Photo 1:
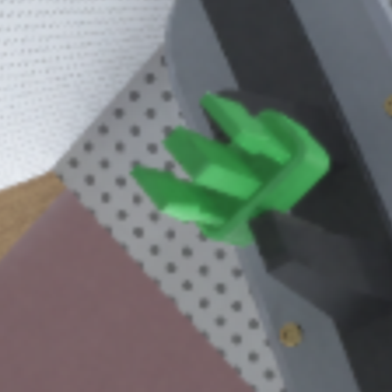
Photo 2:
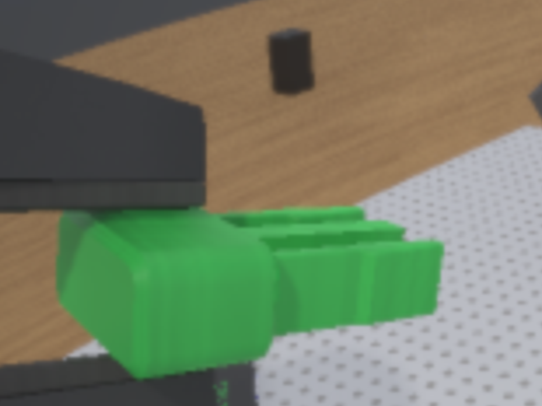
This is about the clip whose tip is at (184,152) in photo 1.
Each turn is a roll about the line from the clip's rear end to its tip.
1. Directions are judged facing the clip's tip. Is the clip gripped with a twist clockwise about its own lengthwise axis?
no
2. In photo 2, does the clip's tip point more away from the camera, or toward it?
away
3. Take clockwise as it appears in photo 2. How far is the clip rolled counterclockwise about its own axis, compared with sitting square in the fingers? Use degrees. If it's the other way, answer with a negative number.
-17.8
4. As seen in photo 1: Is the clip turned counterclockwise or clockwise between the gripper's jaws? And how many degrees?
counterclockwise, 17.8°
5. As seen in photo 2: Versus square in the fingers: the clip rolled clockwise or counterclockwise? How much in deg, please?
clockwise, 17.8°
